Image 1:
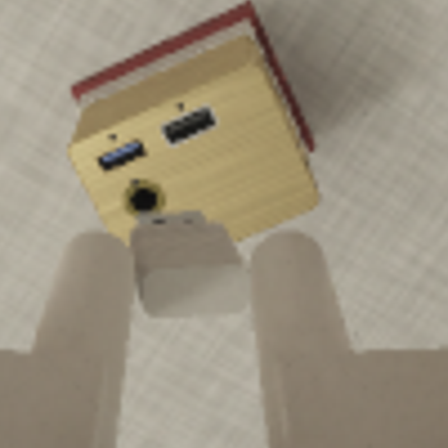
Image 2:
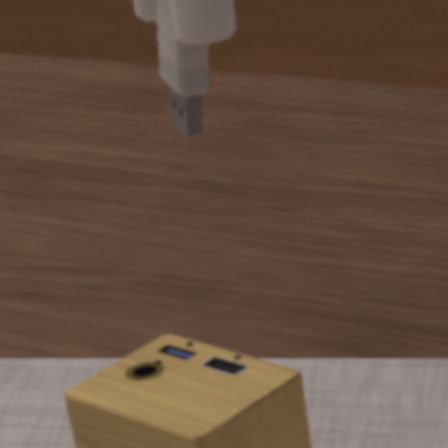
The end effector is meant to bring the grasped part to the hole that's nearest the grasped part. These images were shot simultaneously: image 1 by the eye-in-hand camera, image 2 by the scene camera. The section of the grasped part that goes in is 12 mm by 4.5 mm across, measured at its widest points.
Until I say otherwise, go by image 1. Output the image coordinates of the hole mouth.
(189, 125)
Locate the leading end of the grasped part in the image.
(169, 223)
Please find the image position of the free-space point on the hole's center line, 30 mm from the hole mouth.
(188, 163)
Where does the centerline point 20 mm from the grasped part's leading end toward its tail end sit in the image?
(184, 260)
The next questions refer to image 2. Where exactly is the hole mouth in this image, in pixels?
(224, 366)
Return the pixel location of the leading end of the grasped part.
(186, 127)
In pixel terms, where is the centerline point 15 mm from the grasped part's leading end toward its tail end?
(184, 73)
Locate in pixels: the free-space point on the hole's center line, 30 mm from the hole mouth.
(208, 267)
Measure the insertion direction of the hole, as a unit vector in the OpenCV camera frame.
[0.11, 0.88, 0.46]
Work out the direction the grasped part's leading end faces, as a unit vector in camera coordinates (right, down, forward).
[-0.01, 0.84, 0.54]
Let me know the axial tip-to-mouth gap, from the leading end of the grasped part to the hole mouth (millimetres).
68.7
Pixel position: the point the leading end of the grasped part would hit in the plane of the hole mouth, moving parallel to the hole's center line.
(224, 360)
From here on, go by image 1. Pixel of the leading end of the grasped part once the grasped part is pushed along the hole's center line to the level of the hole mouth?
(175, 120)
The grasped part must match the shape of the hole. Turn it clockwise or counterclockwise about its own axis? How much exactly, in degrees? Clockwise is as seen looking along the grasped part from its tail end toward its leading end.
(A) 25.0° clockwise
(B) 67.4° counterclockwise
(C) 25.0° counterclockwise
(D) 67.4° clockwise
C
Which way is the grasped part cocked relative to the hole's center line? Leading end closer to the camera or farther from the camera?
Farther
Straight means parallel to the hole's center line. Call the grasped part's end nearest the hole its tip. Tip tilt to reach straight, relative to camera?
4.1° toward the camera.
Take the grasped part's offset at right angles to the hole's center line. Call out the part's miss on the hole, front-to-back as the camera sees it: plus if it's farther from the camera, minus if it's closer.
-1.2 mm
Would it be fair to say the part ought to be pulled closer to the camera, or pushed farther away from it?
pushed
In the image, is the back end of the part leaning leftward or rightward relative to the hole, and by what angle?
Rightward, 8.0°
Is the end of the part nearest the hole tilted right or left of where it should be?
left
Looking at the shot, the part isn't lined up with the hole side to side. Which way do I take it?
Right
